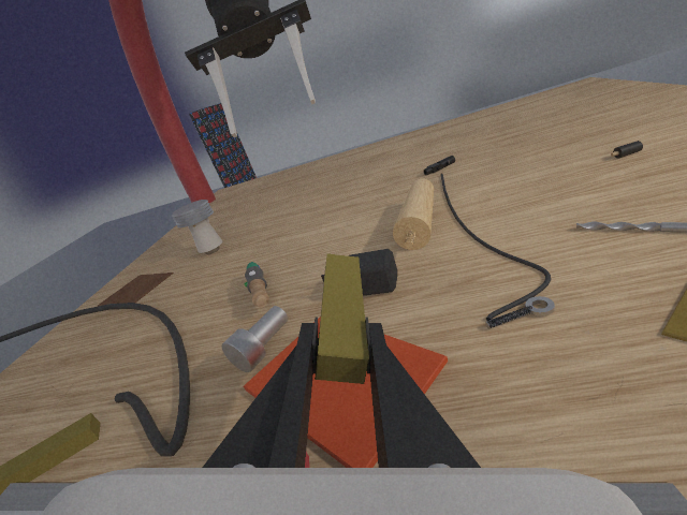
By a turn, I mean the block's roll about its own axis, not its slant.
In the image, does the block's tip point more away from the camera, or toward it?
away

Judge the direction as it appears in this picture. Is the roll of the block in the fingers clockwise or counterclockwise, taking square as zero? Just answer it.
clockwise
